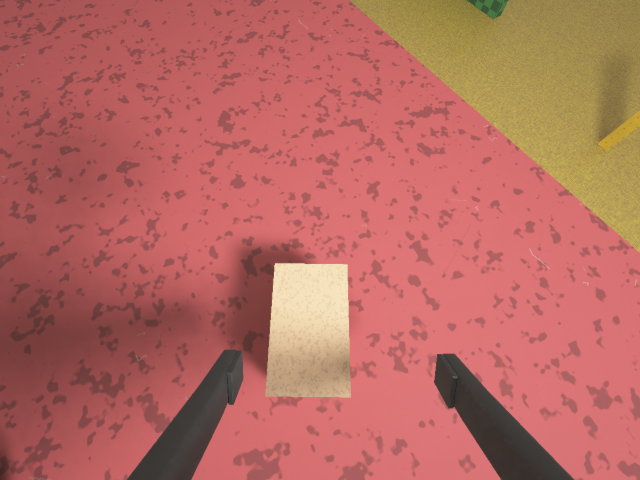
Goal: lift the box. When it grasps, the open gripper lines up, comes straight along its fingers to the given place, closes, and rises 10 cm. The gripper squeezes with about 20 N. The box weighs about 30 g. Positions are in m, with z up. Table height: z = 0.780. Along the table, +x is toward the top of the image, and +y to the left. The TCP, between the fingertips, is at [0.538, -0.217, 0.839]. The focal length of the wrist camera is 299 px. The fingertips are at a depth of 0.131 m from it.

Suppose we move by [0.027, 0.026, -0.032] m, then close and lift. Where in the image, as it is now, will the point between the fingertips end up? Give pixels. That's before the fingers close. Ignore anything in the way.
[288, 314]

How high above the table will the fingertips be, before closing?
0.028 m

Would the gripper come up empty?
No.

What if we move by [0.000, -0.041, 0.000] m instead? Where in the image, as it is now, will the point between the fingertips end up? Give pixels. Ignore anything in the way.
[432, 366]

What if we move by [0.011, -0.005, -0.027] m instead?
[344, 343]

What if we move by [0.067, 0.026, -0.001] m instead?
[286, 228]

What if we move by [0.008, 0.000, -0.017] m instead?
[336, 349]
